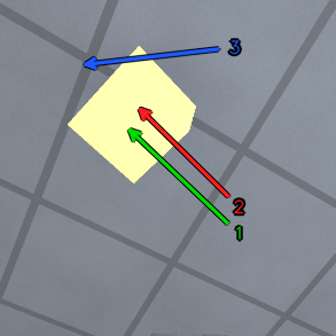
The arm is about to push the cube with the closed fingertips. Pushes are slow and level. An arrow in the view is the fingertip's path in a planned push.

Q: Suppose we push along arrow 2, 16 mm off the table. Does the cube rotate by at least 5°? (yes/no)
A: yes
